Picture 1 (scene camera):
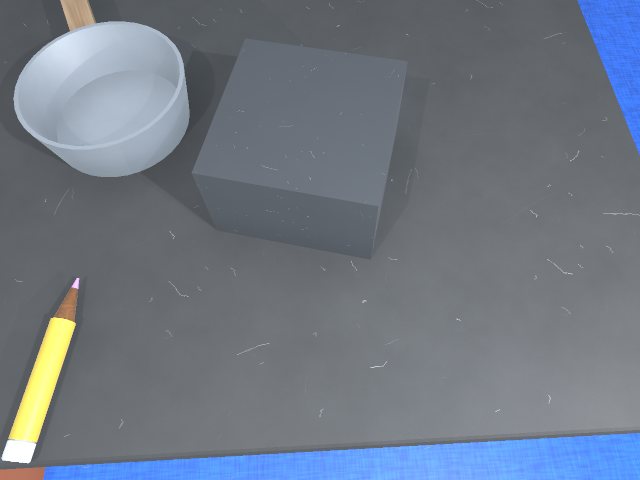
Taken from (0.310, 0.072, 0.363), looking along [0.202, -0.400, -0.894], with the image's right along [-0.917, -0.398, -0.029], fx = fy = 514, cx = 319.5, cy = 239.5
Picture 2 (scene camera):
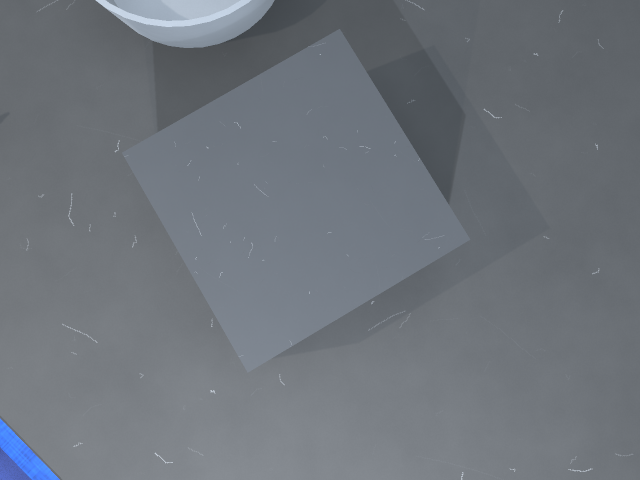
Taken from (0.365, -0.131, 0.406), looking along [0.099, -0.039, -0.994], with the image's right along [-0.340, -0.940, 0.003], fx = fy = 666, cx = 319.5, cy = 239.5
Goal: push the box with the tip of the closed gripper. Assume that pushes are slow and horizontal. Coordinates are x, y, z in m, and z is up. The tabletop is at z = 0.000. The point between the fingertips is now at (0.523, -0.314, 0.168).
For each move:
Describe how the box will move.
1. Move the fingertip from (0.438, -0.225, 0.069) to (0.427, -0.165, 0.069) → It slides along with almost no turn.
